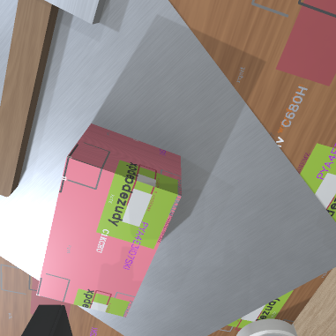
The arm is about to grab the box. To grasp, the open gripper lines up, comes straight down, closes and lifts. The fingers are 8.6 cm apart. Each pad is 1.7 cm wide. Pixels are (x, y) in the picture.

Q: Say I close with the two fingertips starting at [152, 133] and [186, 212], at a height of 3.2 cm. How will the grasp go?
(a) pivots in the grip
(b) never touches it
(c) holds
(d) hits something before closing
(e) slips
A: e
